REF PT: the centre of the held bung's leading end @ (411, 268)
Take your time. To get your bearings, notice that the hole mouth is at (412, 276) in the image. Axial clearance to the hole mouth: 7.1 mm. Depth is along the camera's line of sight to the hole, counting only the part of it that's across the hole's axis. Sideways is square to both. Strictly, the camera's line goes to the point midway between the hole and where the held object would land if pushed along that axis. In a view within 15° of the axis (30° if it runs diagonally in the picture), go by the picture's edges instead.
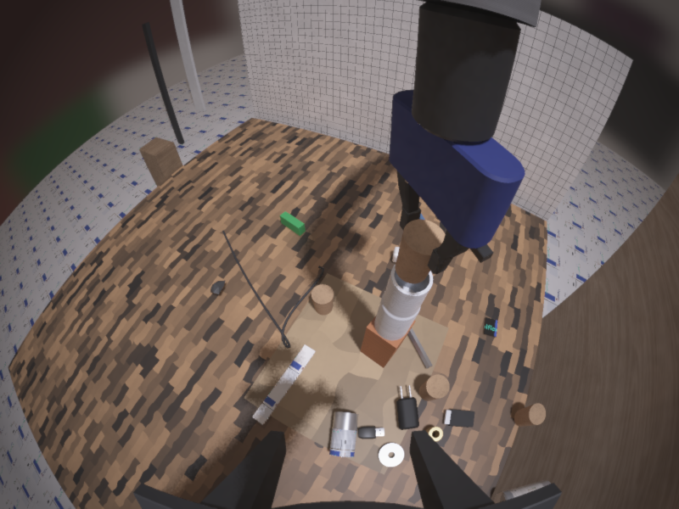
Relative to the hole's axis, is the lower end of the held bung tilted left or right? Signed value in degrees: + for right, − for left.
-1.2
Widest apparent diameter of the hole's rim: 36 px
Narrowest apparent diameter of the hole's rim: 30 px
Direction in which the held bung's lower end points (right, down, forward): [-0.02, 0.57, 0.82]
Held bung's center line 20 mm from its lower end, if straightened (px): (416, 255)
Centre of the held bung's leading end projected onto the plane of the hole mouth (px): (409, 273)
